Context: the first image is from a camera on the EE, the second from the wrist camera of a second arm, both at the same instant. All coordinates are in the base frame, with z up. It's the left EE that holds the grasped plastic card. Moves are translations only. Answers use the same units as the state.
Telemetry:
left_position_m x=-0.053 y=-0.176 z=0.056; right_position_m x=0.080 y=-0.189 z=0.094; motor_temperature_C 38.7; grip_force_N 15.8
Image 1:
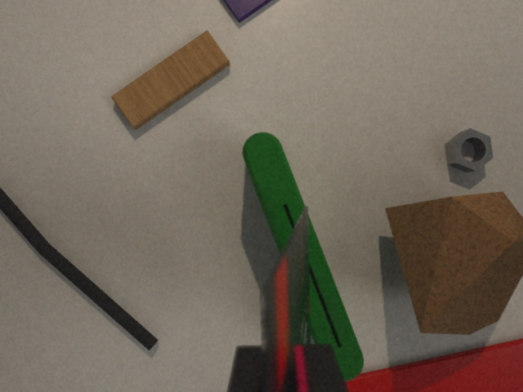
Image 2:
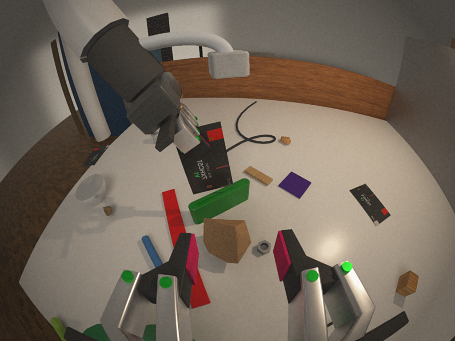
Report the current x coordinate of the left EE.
-0.053 m
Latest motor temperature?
38.7 C
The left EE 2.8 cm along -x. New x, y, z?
x=-0.081 y=-0.176 z=0.056
